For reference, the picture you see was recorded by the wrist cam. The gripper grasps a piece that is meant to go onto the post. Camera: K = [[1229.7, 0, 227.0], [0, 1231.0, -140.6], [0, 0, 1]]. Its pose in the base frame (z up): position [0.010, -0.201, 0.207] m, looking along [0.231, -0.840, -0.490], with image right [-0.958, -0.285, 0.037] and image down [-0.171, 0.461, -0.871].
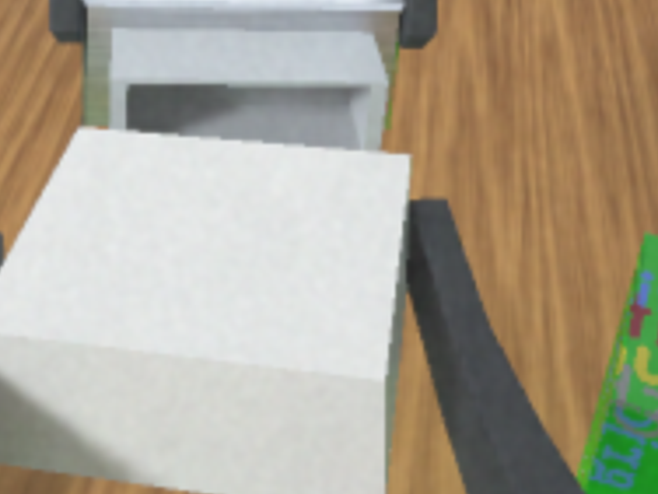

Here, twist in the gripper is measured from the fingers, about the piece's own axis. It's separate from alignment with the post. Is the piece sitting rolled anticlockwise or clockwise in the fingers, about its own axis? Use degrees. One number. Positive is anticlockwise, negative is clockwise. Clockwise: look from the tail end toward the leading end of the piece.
0

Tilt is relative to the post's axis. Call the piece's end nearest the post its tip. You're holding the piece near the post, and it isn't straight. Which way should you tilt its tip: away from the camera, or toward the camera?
toward

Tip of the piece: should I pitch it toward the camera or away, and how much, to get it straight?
Toward, 3°

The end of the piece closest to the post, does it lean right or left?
It leans right.

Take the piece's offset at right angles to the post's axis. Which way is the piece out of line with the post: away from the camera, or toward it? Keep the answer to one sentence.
It is out of line away from the camera.

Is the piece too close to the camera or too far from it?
Too far

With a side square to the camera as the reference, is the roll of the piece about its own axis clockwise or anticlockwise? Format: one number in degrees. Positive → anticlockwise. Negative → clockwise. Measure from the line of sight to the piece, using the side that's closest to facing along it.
+16

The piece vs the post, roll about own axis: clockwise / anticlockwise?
anticlockwise

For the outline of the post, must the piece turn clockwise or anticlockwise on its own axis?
clockwise

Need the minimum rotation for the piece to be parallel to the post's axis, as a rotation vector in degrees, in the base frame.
[0, -2, 15]

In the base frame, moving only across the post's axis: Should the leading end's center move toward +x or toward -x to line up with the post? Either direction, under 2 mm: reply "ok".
ok

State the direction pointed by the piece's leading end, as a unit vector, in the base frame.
[0.08, -0.99, -0.12]

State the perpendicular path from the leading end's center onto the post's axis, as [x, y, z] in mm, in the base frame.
[-0.8, -0.6, 2.9]

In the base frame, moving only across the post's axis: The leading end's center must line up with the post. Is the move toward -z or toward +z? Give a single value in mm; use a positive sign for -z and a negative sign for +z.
-2.9

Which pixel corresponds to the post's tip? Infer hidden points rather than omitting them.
[247, 120]

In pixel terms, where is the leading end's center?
[243, 198]

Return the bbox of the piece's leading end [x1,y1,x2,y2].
[79, 125, 410, 271]

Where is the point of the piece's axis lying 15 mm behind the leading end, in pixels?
[212, 299]

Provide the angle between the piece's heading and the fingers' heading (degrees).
15

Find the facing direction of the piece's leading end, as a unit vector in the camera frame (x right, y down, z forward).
[0.20, -0.36, 0.91]

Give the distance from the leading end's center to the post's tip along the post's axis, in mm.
9.3

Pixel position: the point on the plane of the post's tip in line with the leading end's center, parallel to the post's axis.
[237, 143]
